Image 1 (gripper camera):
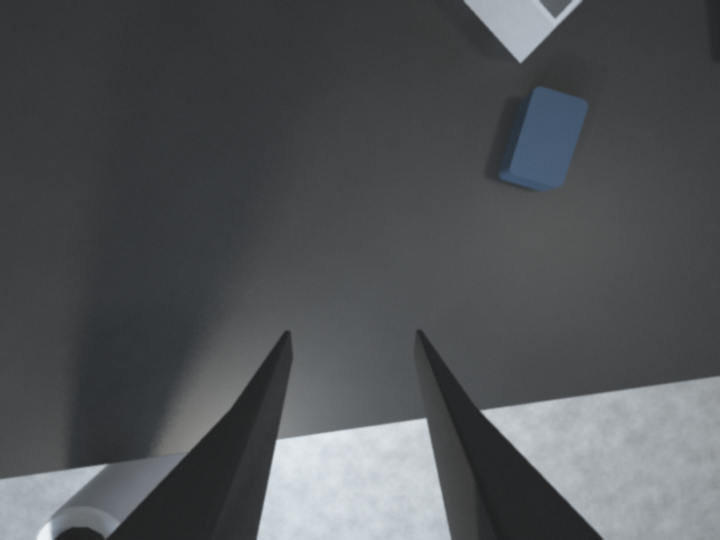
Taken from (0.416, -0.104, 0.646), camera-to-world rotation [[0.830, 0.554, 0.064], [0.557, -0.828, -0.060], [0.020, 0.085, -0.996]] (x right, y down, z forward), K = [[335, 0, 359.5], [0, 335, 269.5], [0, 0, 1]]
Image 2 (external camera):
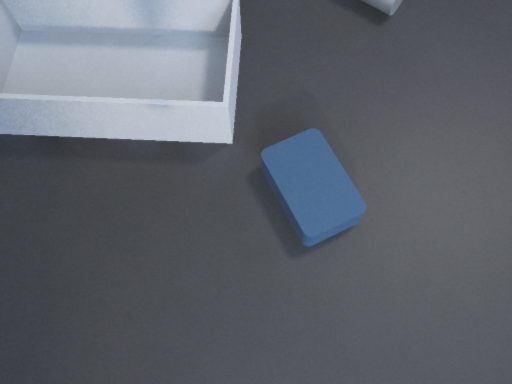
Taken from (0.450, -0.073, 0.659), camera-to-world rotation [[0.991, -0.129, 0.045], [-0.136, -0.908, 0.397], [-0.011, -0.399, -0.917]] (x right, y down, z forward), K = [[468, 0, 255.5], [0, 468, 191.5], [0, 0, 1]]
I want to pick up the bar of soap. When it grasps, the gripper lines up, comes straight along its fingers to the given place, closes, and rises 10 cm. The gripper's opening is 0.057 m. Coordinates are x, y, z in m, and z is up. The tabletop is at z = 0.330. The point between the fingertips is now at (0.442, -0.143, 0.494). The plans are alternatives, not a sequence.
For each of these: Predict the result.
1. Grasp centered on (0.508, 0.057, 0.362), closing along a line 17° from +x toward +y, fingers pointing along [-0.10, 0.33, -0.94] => The fingers miss it, and close on air.
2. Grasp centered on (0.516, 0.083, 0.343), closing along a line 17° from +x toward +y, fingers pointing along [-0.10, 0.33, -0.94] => A finger hits the bar of soap on the way in.
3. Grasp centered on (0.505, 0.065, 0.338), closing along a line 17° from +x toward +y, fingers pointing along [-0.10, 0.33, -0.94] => It's held firmly, and lifts cleanly.
